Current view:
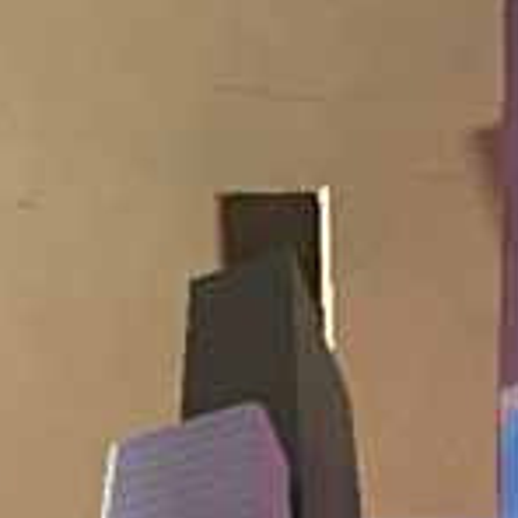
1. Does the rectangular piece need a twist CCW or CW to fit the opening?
It needs a 17° twist CW.
